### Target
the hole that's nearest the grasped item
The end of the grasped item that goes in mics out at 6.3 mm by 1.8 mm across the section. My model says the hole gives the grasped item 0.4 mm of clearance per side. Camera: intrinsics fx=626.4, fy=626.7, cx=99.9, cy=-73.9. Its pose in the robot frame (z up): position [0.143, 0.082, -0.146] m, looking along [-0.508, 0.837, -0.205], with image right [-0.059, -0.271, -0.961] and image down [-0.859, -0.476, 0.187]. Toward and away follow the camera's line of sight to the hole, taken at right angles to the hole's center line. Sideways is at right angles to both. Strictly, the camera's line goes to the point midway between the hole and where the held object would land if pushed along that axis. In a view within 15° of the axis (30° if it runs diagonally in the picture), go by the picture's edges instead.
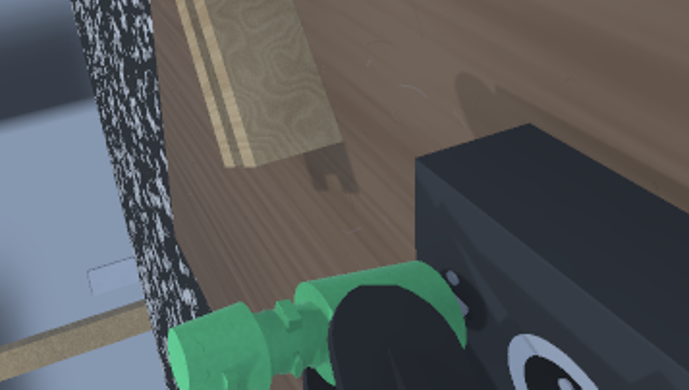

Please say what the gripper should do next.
Swing the grasped item's back end 5° down in the image and 7° away from the camera, pivoting on its tip. Shift the grasped item 0.5 mm up in the image and 1.5 mm away from the camera. Then slide it straight in.
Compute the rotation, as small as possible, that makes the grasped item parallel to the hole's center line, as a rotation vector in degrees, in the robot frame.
[3, -9, 0]
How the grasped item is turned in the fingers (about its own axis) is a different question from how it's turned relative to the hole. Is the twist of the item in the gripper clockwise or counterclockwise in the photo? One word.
counterclockwise
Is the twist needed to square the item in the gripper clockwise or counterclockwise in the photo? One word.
clockwise
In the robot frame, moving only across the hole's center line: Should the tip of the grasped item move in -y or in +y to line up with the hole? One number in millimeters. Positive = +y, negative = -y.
1.1
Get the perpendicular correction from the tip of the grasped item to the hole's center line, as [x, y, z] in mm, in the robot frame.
[-1.2, 1.1, 0.0]
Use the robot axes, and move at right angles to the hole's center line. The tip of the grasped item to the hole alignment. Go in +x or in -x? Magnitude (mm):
-x, 1.2 mm
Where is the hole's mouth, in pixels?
(453, 298)
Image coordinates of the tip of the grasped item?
(458, 301)
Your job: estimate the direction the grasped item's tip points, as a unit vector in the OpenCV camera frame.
[0.97, -0.03, 0.24]
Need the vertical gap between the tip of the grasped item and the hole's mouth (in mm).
0.2 mm
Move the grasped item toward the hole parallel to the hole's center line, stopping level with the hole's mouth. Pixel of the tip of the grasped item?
(460, 300)
